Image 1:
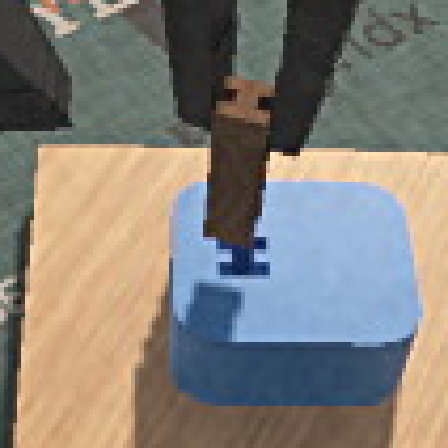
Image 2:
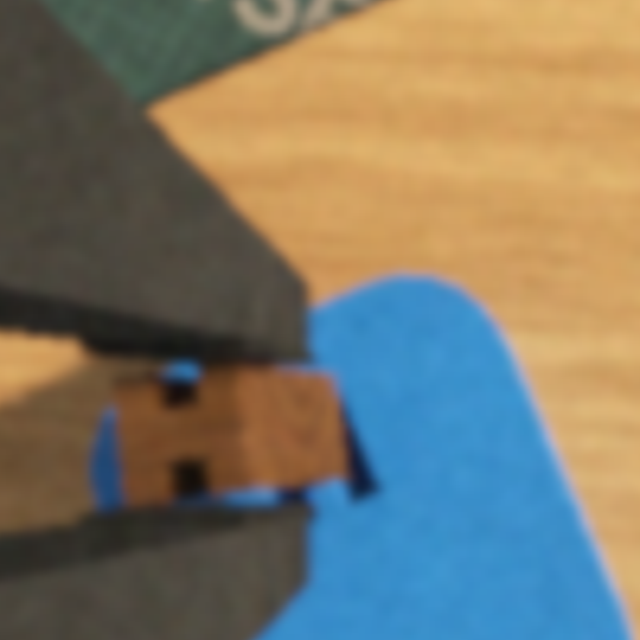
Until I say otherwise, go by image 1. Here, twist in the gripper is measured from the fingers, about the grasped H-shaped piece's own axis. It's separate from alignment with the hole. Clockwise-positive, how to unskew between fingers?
+7.0°
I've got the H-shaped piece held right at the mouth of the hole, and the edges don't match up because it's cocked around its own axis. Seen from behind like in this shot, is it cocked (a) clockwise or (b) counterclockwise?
a
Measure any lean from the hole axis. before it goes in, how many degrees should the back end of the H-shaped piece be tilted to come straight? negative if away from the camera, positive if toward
-3.7°
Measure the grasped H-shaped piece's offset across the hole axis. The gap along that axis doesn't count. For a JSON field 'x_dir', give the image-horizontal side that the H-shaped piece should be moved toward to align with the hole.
right
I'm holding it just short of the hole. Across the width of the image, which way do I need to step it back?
To the right.
